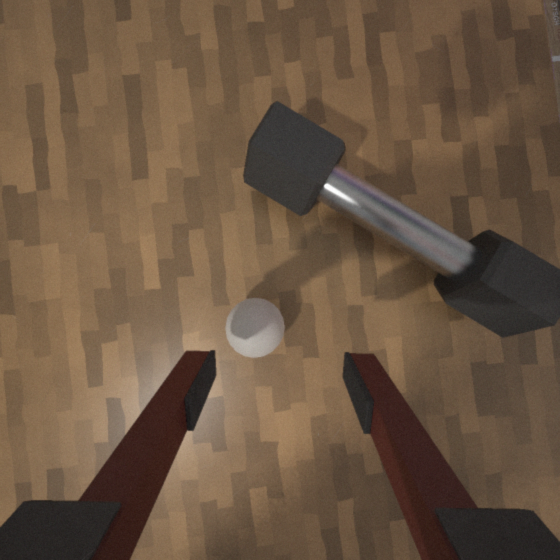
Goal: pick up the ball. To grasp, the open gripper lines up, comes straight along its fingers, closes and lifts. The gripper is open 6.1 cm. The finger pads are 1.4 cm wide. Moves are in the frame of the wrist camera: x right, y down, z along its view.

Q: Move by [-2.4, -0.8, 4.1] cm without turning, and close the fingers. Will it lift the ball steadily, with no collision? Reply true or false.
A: true

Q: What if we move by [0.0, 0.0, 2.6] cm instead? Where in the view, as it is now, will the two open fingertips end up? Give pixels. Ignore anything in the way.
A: [227, 347] and [331, 349]

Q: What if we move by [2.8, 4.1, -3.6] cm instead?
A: [270, 518] and [450, 521]

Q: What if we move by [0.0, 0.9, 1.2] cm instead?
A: [222, 372] and [337, 374]

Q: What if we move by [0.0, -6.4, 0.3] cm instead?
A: [217, 231] and [341, 233]

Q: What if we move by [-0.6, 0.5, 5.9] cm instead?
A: [228, 342] and [314, 343]

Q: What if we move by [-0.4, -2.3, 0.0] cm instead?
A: [208, 313] and [335, 315]

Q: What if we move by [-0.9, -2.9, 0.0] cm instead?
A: [197, 302] and [324, 304]

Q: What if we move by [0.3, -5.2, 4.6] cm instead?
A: [238, 260] and [330, 262]
